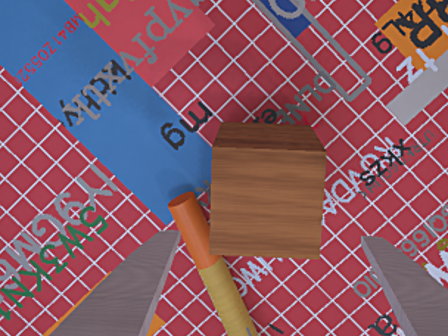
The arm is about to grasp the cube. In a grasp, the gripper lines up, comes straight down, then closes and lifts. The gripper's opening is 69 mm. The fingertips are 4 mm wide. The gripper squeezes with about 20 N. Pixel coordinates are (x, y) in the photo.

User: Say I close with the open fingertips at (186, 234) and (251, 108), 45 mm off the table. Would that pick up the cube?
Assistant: No
